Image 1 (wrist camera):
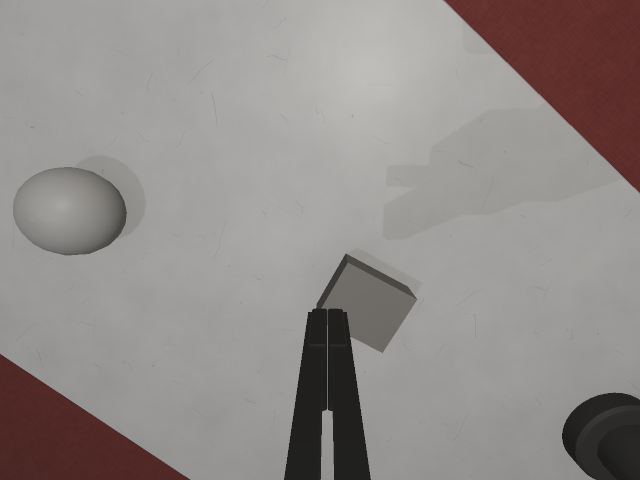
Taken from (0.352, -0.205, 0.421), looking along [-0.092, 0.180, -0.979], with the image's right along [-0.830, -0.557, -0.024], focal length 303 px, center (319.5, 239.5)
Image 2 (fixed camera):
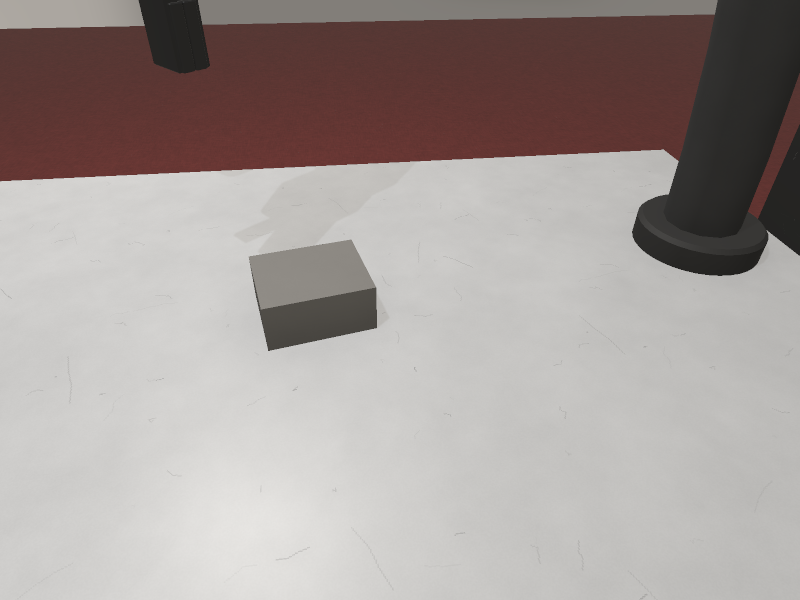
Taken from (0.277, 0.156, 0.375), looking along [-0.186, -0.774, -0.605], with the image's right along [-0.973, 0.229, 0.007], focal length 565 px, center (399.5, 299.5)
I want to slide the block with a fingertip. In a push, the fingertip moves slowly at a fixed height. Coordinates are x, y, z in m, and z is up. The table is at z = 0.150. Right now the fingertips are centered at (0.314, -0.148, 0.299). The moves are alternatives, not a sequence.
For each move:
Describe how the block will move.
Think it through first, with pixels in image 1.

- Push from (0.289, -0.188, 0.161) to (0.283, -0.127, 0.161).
Center of mass: (363, 301)
Path: (376, 235) to (342, 293)
Looking along the push, its line passes 0.019 m right of the center of mass.
Pushing on the right turns it counterclockwise.
Answer: It slides, and turns counterclockwise by about 45° (seen from above).

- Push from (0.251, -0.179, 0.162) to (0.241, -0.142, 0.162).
Center of mass: (363, 301)
Path: (405, 267) to (389, 305)
Looking along the push, its line passes 0.025 m left of the center of mass.
Pushing on the left turns it clockwise.
Answer: It slides, and turns clockwise by about 35° (seen from above).

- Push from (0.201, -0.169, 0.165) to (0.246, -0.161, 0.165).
Center of mass: (363, 301)
Path: (444, 307) to (398, 287)
Looking along the push, its line passes 0.025 m right of the center of mass.
Pushing on the right turns it counterclockwise.
Answer: It slides, and turns counterclockwise by about 15° (seen from above).

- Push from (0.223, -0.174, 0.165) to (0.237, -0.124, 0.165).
Center of mass: (363, 301)
Path: (428, 289) to (383, 324)
Looking along the push, its line passes 0.029 m left of the center of mass.
Pushing on the left turns it clockwise.
Answer: It slides, and turns clockwise by about 30° (seen from above).

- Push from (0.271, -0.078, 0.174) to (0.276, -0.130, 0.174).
Center of mass: (363, 301)
Path: (323, 347) to (351, 300)
Looking along the push, its line passes 0.012 m left of the center of mass.
Pushing on the left turns it clockwise.
Answer: It slides, and turns clockwise by about 30° (seen from above).
